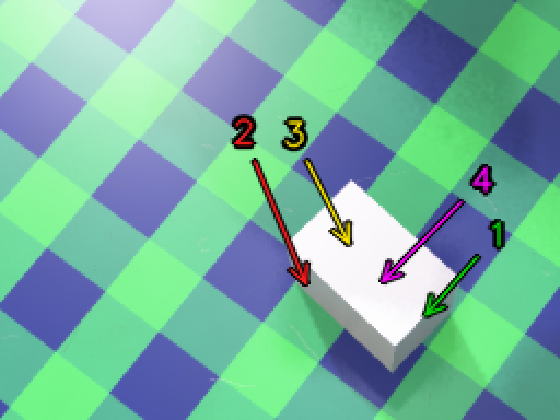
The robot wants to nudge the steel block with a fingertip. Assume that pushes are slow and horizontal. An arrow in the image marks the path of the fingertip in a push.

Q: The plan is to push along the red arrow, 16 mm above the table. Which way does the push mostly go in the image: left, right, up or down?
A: down

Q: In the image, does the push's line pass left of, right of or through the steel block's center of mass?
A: Left of it

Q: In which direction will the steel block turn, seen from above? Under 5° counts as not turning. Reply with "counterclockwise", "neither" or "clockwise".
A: counterclockwise
